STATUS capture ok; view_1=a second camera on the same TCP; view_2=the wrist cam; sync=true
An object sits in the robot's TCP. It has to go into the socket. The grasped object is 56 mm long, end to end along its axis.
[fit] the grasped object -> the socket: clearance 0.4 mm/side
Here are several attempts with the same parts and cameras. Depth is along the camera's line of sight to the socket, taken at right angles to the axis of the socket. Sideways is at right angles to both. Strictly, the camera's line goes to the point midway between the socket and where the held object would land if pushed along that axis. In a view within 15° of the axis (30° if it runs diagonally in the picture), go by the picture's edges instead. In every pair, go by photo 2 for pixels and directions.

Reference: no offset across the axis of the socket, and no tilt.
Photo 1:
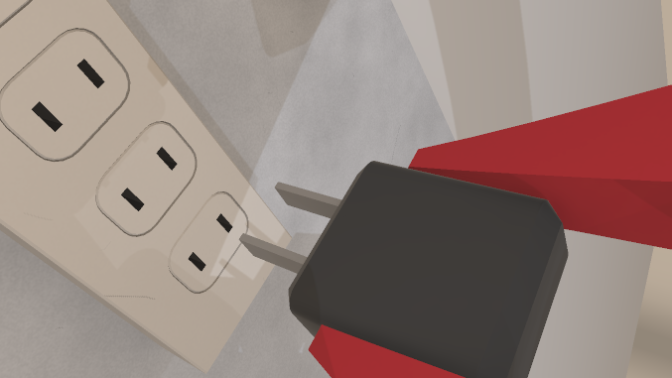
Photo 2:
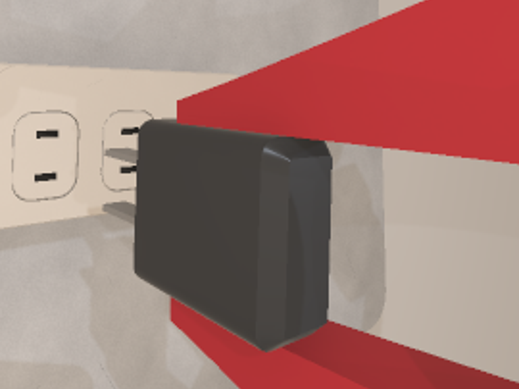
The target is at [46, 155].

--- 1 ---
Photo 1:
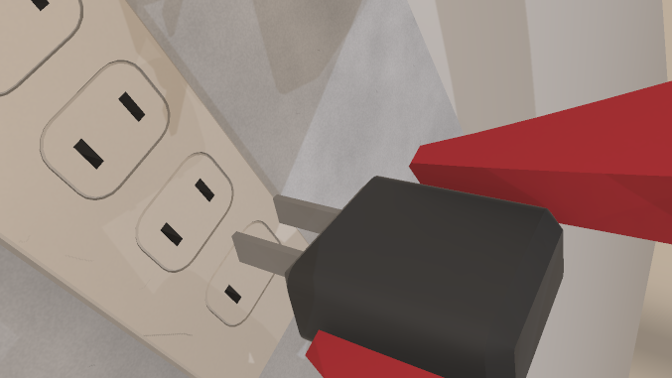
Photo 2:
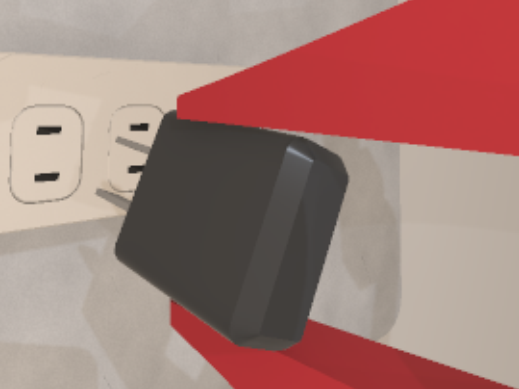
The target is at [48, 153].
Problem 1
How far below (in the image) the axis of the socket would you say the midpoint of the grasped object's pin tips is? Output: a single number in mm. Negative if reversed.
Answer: -2.1
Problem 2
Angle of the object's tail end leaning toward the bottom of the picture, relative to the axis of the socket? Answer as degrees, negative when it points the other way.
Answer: 2.8
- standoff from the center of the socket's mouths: 25.9 mm

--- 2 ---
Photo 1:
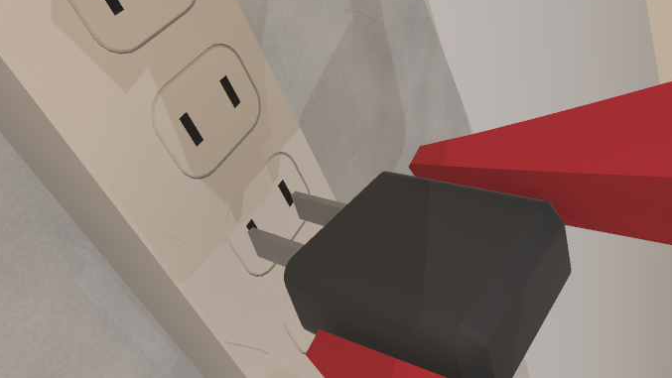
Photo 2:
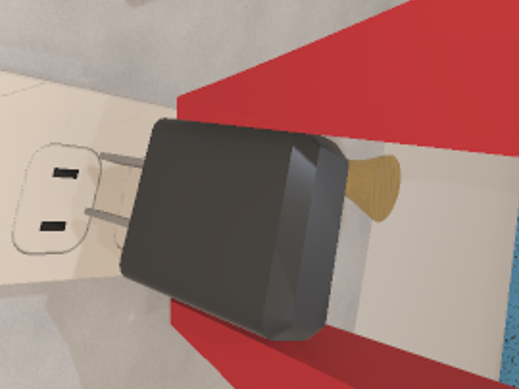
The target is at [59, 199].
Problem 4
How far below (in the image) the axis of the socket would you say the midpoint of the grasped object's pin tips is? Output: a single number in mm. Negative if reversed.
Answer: -7.4
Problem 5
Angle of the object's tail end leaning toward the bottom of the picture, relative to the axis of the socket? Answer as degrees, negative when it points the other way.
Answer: -7.5
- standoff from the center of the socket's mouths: 8.5 mm

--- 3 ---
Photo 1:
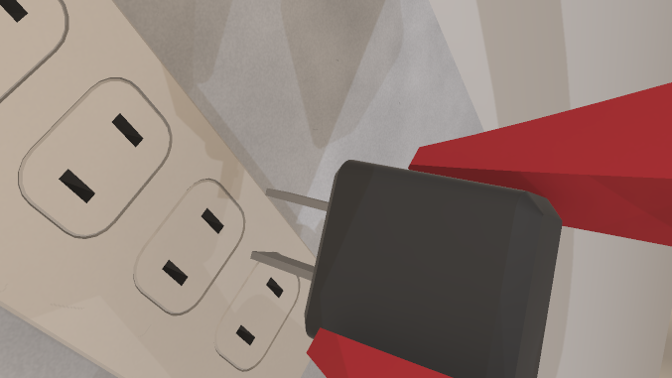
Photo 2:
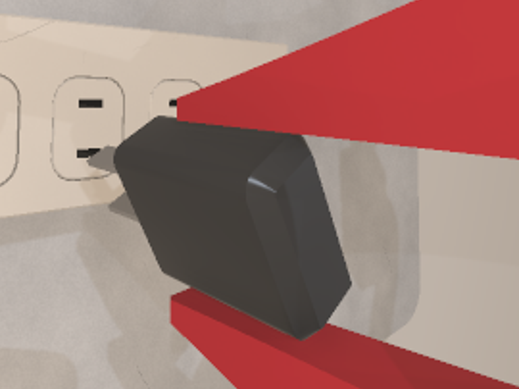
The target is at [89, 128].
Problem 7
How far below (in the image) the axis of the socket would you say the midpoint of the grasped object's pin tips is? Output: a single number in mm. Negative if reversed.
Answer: 10.5
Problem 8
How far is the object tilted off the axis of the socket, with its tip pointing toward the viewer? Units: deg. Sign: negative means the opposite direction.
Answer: 2.2
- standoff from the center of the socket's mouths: 12.2 mm

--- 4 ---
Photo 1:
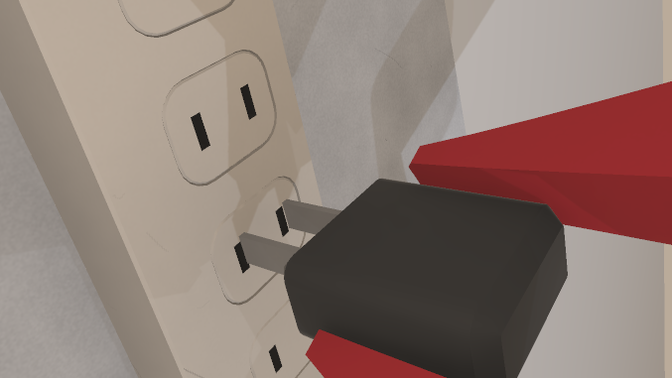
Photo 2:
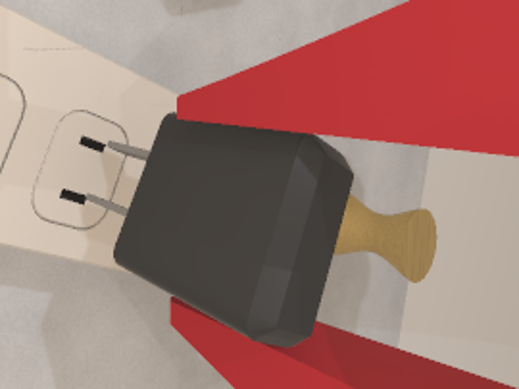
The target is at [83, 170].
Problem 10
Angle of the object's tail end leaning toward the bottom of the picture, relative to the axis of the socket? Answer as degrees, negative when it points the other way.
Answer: 0.2
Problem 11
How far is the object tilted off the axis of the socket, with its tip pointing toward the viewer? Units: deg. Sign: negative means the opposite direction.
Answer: 3.3
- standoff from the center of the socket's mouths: 3.4 mm
